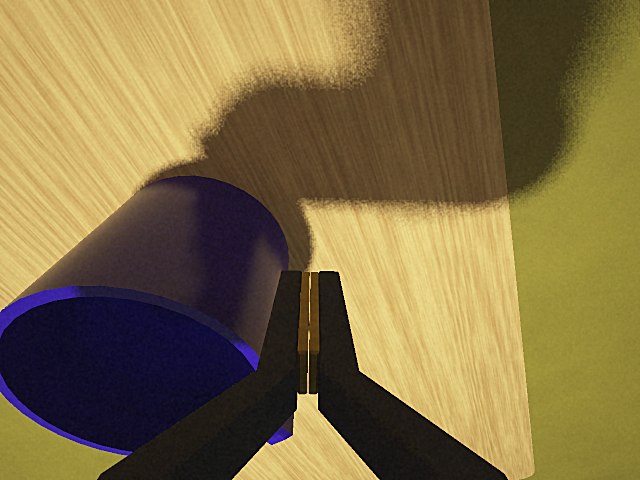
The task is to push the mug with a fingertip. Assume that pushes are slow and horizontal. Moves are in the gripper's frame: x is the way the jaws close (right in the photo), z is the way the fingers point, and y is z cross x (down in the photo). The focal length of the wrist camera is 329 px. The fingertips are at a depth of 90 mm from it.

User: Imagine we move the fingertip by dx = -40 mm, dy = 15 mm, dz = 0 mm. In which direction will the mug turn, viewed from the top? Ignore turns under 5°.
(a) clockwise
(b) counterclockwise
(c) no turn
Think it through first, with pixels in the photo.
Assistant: The push goes from (309, 291) to (171, 328).
In the photo, it goes mostly left.
The center of mass is at (194, 303). Projected to the push's height, it's at (159, 383).
The push's line passes above the center of mass.
Pushing left, above the center of mass, turns it counterclockwise.
Answer: b
